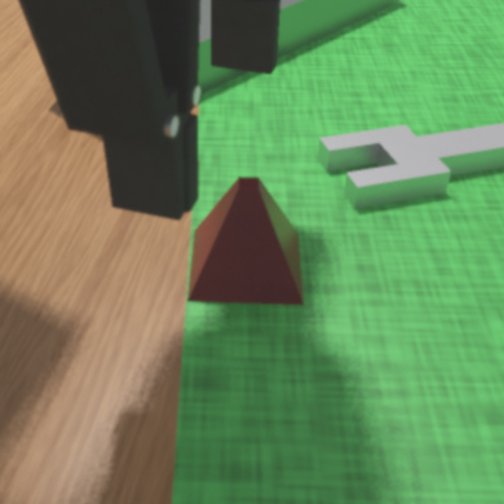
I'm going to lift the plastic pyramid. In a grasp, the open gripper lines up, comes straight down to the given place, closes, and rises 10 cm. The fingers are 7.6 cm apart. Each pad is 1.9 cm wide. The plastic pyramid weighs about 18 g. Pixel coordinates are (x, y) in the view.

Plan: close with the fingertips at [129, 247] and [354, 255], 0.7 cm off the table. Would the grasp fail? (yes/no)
no
